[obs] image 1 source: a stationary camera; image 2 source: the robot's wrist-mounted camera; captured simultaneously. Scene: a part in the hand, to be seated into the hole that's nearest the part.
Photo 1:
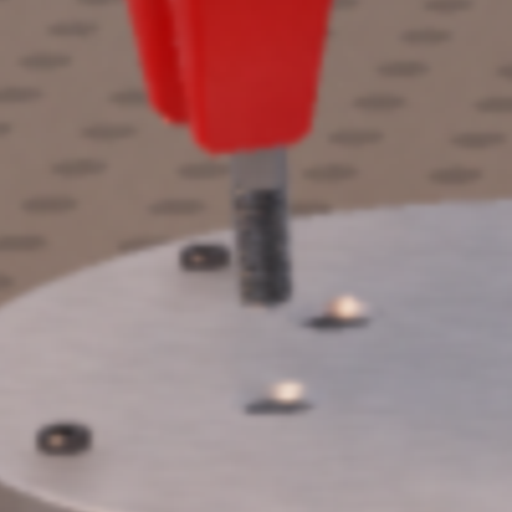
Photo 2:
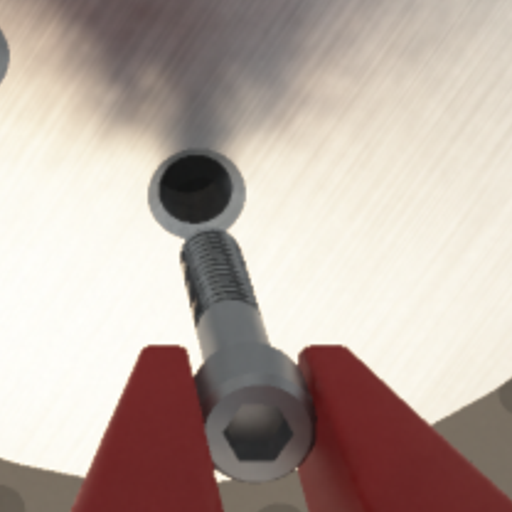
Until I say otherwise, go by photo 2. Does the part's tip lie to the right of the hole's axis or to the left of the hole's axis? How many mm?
0.2 mm left
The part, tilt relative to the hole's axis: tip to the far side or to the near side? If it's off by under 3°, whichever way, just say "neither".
neither
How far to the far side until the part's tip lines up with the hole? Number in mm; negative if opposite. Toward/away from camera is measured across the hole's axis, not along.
-0.6
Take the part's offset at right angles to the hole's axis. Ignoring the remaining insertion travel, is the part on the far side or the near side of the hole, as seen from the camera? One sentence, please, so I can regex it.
It is on the far side.
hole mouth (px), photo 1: (276,399)
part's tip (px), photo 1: (264,301)
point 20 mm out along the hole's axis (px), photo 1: (266,178)
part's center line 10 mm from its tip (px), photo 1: (260,190)
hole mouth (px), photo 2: (196,194)
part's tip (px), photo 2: (210,254)
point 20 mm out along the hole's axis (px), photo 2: (230,323)
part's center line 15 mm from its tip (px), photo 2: (239,365)
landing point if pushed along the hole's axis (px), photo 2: (196,202)
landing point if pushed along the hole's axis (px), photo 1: (269,400)
